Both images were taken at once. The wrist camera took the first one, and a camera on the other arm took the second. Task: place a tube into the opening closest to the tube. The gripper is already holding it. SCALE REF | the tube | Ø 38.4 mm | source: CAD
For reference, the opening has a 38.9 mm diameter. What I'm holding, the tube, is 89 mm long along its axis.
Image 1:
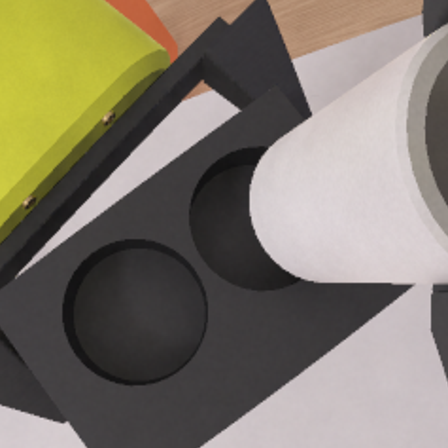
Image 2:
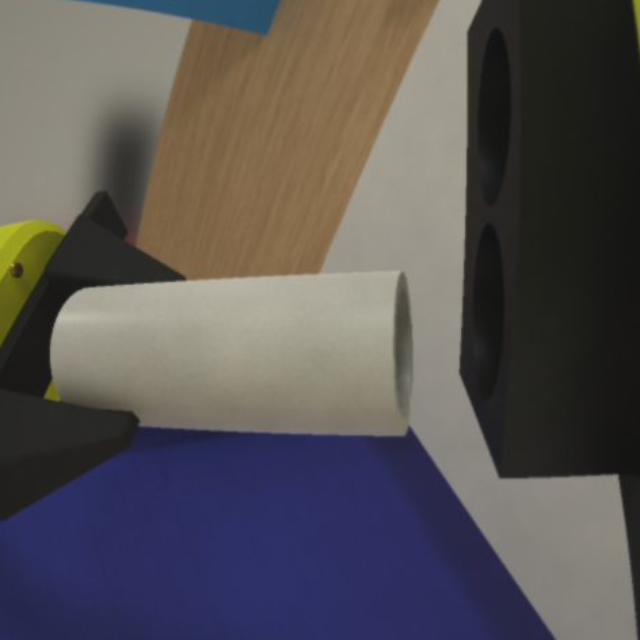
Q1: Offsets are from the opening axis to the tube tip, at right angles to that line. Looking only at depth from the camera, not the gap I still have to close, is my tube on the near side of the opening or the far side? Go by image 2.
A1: It's on the far side.

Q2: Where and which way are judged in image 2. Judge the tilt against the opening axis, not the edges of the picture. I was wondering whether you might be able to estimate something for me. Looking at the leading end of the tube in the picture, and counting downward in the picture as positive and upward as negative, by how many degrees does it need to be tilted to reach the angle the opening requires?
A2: +2°

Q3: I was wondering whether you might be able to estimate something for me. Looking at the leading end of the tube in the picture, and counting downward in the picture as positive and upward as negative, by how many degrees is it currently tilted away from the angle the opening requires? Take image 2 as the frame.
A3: -2°

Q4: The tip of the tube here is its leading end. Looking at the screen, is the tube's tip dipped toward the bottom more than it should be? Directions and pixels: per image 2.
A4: No

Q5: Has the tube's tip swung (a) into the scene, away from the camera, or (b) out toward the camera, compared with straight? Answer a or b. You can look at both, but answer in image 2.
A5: b

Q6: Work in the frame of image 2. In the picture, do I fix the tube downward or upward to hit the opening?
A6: Fix it upward in the picture.

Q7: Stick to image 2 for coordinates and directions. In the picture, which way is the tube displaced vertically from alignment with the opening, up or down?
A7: Down
